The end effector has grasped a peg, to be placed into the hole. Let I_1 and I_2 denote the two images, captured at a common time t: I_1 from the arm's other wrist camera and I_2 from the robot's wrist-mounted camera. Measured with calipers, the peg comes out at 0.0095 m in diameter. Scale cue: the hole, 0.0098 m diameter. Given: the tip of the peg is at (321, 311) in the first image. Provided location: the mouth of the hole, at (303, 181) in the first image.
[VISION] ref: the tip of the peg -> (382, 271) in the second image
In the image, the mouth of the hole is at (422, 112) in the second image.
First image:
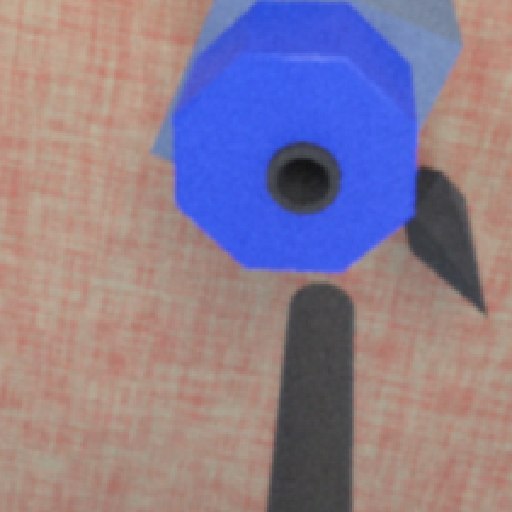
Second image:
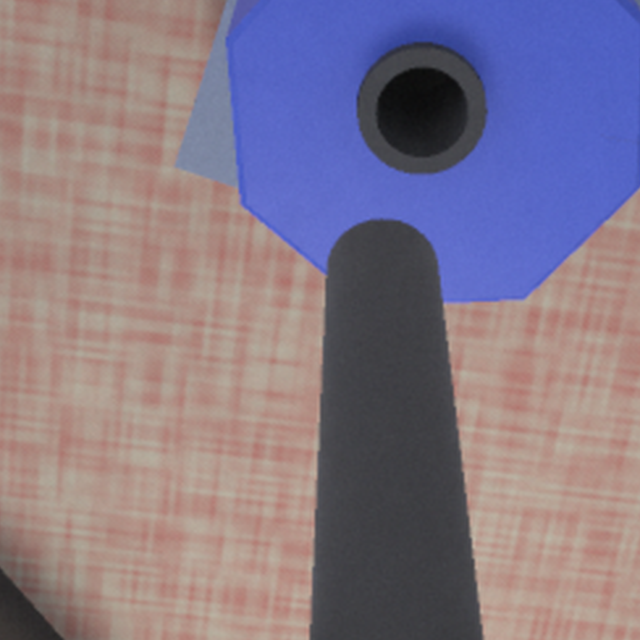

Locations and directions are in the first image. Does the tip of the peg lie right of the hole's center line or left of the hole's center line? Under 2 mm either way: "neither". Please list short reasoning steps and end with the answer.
Tip at (321, 311), hole at (303, 181)
Gap along the axis ≈ 38.1 mm
Pushed straight in, it lands at (330, 173)
Its miss has a component of 26.0 px right
Scale that way ≈ 5.58 px/mm
Offset = 26.0 / 5.58 = 4.7 mm
So: right
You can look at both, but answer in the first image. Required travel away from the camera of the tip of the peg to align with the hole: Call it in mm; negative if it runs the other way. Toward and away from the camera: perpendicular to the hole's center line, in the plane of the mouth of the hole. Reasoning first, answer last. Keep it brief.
The first image: tip at (321, 311), hole at (303, 181)
The second image: tip at (382, 271), hole at (422, 112)
Let g be the gap along the axis, d the offset away from the first image's camera, and s the offset to the right in the first image
s ≈ 4.7 mm
In the first image it looks 17.4 mm out along the axis: 0.51 g + 0.86 d - 0.02 s = 17.4
In the second image it looks 12.6 mm out along the axis: 0.29 g - 0.94 d - 0.15 s = 12.6
Solving: g = 38.3 mm, d = -2.3 mm
So: 2.3
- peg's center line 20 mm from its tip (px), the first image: (315, 416)
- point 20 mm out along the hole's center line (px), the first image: (296, 246)
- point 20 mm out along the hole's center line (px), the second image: (430, 175)
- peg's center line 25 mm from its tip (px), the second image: (387, 409)
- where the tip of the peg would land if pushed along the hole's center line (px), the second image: (377, 132)
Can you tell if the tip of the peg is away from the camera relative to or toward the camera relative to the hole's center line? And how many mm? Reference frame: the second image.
1.7 mm away
